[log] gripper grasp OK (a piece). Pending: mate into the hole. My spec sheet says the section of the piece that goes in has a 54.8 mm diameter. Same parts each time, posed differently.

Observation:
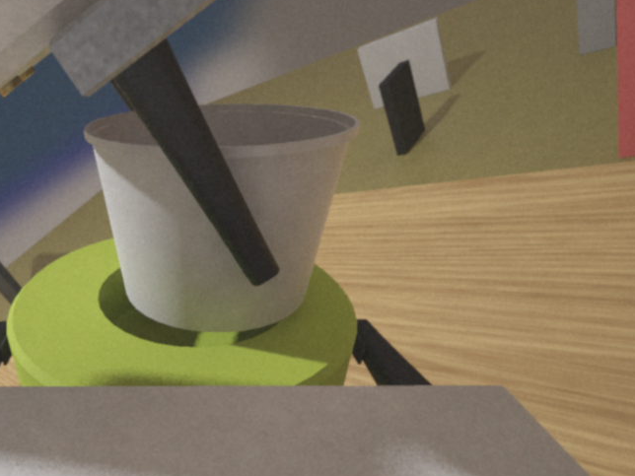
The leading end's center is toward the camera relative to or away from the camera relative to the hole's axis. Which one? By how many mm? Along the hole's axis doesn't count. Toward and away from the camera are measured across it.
away, 1 mm

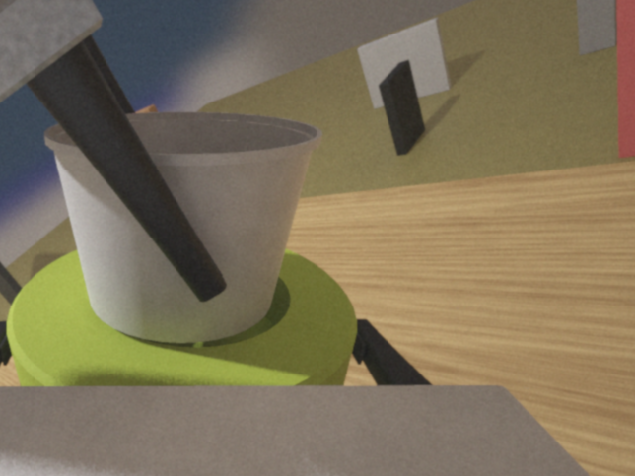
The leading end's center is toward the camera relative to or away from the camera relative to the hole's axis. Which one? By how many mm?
toward, 3 mm

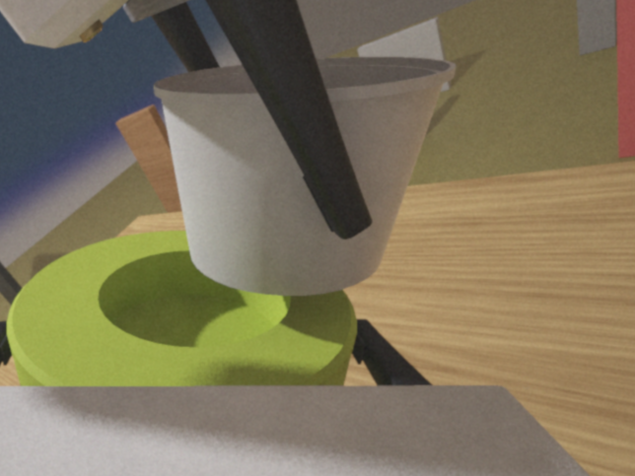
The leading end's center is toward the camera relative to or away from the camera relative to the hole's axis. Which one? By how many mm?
away, 6 mm

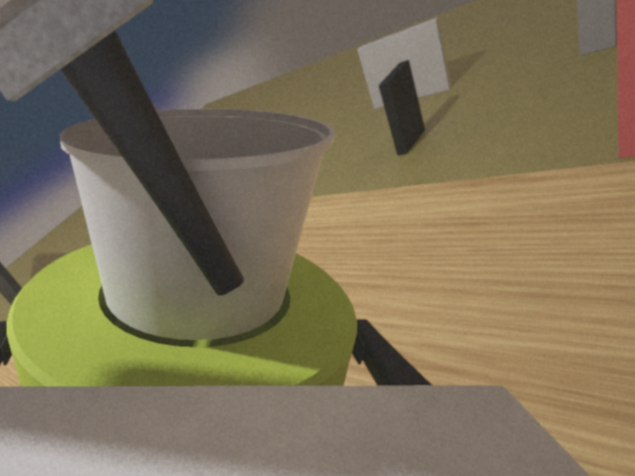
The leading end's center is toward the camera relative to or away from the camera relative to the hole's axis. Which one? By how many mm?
0 mm

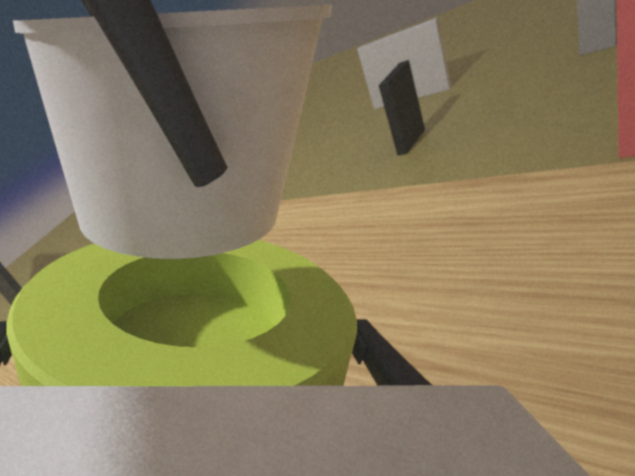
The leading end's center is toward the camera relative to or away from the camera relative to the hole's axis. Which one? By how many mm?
toward, 1 mm

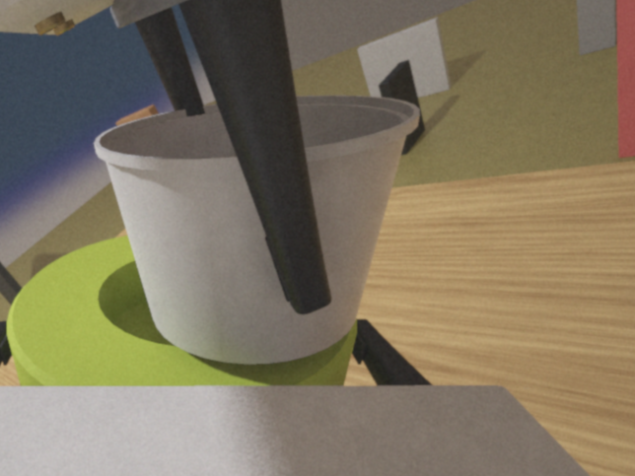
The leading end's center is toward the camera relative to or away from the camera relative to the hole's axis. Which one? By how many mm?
toward, 13 mm
